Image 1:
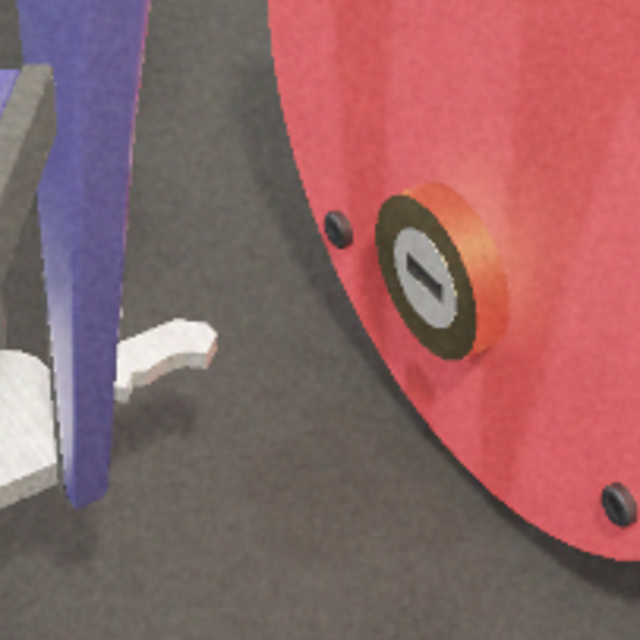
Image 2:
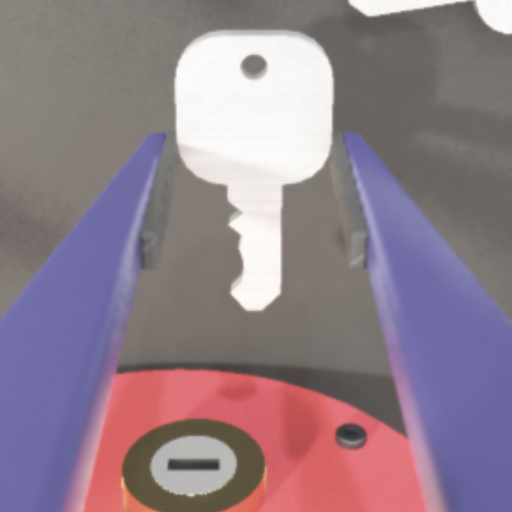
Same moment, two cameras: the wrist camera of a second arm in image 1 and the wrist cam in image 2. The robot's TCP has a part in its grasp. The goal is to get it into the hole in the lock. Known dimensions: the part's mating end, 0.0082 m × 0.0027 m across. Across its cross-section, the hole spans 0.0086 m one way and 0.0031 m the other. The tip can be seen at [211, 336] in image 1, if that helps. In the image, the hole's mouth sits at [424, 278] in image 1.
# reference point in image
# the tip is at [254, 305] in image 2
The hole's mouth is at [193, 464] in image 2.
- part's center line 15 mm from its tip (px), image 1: [111, 378]
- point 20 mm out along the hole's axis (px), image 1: [298, 331]
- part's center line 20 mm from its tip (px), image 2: [254, 190]
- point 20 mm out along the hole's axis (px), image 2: [190, 361]
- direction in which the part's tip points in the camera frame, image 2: [0.00, 0.94, 0.35]
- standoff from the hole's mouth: 27.2 mm
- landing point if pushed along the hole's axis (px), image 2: [254, 443]
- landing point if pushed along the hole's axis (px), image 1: [381, 266]

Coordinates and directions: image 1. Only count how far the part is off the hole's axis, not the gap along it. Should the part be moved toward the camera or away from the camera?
toward the camera

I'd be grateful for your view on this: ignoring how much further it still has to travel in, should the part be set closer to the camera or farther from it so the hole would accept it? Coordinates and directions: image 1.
closer
